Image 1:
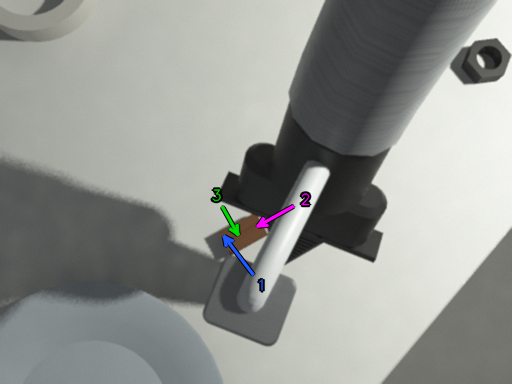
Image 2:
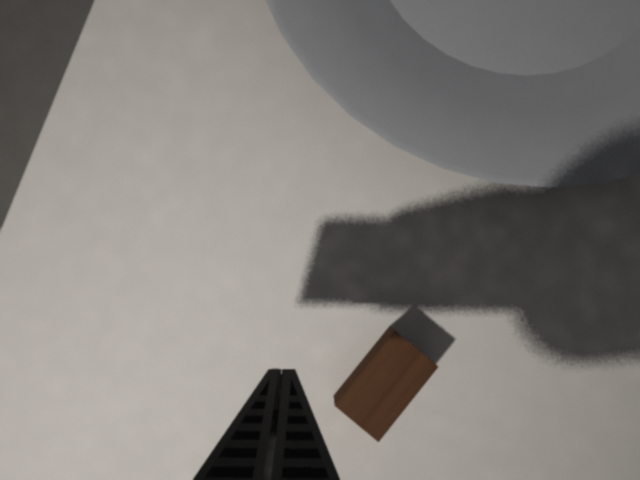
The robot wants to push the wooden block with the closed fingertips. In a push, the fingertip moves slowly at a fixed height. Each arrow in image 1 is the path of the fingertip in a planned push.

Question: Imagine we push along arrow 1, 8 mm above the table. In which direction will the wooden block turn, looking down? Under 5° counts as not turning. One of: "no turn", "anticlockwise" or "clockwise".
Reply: clockwise
